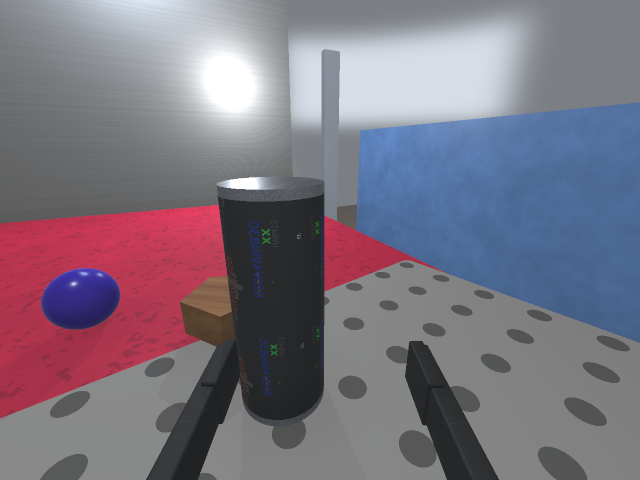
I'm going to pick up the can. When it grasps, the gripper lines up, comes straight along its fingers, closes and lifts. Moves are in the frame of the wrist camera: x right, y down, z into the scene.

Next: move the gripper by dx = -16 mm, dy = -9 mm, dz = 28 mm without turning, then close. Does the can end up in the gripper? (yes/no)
no

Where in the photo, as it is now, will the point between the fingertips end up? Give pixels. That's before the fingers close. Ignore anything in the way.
(291, 317)

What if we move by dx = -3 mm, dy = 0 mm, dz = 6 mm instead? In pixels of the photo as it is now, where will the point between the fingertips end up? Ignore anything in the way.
(316, 352)

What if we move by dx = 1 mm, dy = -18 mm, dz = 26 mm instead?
(324, 302)

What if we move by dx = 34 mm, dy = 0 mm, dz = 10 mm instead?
(396, 349)

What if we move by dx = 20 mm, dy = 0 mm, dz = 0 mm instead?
(370, 358)
